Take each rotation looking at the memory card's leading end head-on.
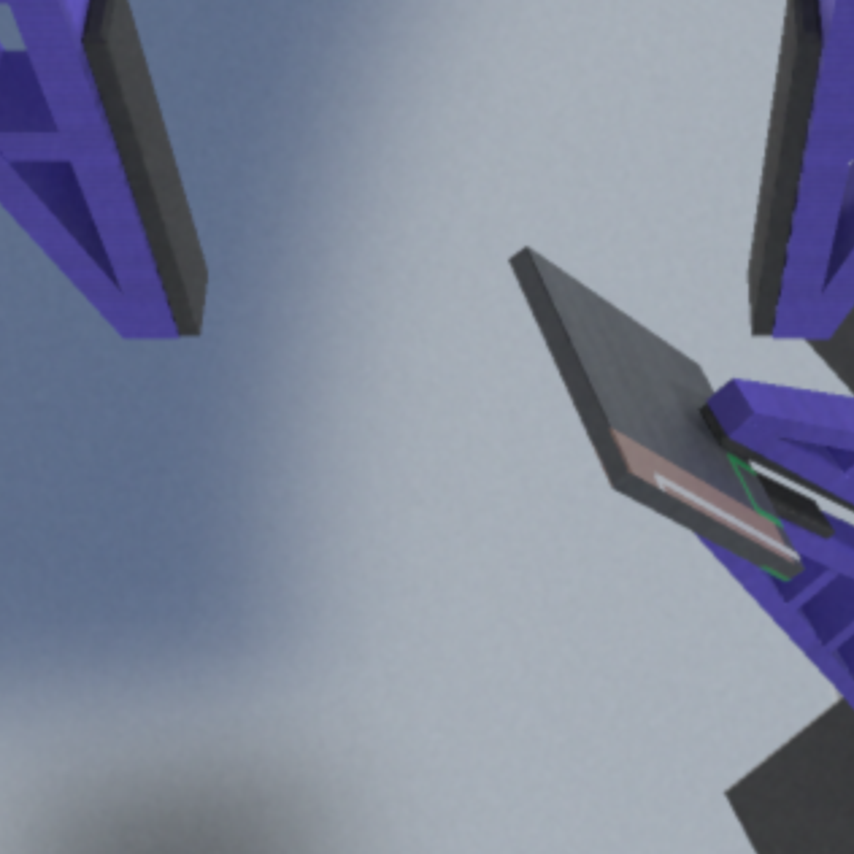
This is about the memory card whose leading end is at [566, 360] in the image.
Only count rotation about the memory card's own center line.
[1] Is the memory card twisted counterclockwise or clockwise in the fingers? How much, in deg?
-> clockwise, 5°
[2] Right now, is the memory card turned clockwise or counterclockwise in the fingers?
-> clockwise
